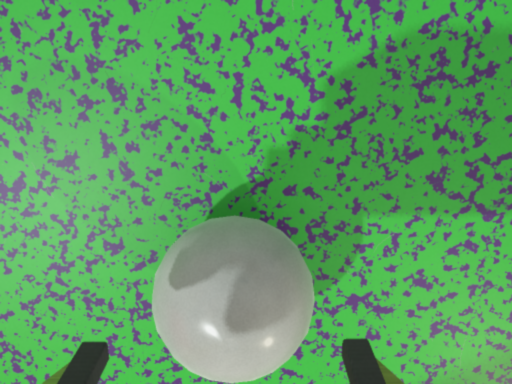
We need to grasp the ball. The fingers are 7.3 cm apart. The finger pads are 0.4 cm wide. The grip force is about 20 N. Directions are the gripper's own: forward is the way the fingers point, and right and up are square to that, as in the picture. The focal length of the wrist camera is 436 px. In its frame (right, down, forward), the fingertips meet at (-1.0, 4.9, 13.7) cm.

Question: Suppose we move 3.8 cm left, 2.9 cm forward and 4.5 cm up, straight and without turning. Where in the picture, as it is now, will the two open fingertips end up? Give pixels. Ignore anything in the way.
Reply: (13, 188) and (223, 186)

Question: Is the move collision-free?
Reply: Yes
